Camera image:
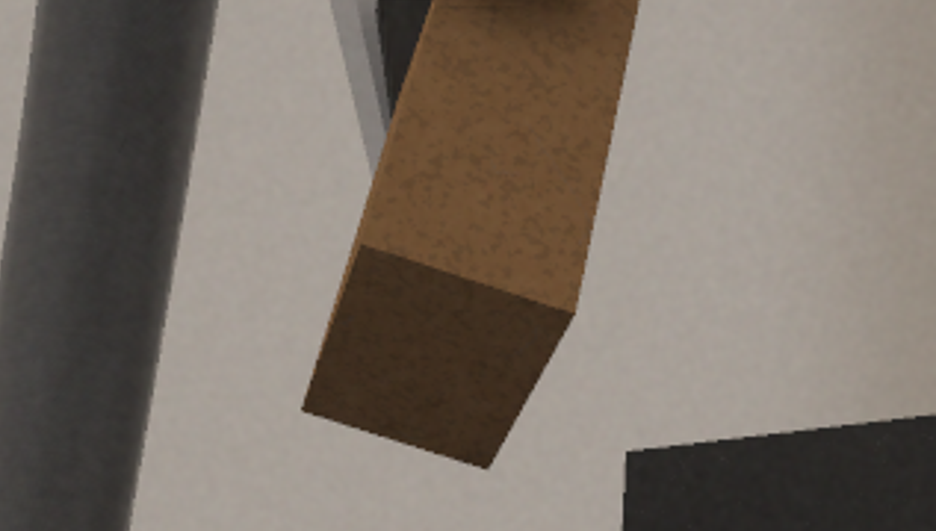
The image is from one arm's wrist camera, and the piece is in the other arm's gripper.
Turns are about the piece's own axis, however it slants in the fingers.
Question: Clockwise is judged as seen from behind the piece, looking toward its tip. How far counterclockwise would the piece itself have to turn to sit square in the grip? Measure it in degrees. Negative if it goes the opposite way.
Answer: -5
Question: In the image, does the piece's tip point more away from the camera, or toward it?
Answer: Toward
